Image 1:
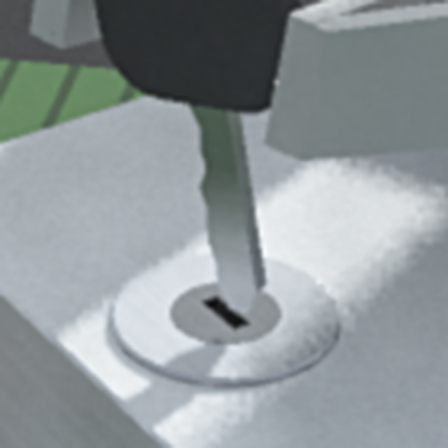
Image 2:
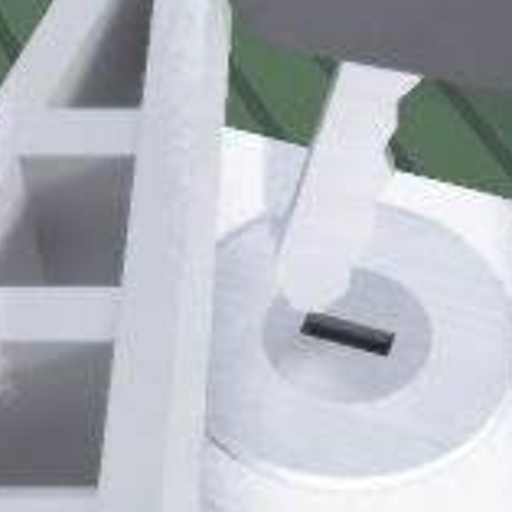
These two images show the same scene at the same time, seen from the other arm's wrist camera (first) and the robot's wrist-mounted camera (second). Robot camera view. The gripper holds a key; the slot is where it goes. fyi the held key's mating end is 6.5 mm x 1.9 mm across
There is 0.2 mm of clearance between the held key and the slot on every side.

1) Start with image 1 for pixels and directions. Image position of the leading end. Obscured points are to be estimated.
(242,307)

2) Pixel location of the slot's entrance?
(225,312)

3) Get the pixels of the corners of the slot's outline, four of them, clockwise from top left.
(200,301), (216,295), (251,324), (234,330)

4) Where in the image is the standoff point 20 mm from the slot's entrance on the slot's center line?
(228,157)

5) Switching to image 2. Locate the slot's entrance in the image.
(347,333)

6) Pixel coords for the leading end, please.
(306,300)

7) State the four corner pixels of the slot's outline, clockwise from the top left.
(308,310), (396,334), (387,357), (298,333)

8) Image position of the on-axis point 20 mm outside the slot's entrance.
(359,136)

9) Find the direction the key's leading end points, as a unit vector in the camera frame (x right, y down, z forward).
[-0.26, 0.80, 0.54]

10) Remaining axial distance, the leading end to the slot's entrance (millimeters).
2 mm

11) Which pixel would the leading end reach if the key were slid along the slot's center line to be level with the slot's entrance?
(305,323)

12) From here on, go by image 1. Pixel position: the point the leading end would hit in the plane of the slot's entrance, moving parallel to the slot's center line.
(242,326)

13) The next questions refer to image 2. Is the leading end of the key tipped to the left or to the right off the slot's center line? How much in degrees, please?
Left, 12 degrees

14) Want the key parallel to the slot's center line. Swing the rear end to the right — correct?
No

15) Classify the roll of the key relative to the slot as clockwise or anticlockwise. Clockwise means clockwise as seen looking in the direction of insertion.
Anticlockwise

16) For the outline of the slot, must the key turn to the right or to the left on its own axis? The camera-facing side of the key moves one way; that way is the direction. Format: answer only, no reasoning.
Left

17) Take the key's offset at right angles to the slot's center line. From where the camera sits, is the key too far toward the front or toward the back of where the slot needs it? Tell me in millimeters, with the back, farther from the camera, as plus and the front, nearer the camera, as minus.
+1 mm

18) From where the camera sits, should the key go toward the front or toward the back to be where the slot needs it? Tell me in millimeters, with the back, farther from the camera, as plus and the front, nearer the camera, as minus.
-1 mm

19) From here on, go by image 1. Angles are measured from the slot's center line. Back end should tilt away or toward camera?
toward
